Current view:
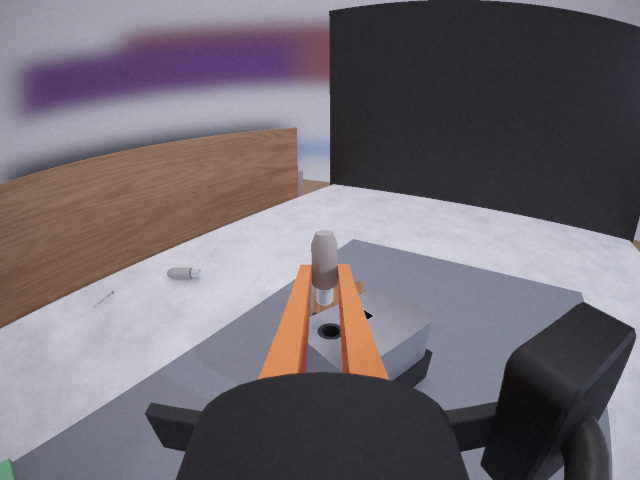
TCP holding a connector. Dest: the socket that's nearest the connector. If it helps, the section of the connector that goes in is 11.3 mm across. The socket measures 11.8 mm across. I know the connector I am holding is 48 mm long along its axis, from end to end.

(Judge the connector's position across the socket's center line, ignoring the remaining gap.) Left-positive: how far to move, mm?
-4.0 mm
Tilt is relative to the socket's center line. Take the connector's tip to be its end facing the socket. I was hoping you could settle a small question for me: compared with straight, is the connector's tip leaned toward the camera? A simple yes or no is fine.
Yes
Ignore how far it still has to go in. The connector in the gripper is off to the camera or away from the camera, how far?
Away from the camera, 7.8 mm.
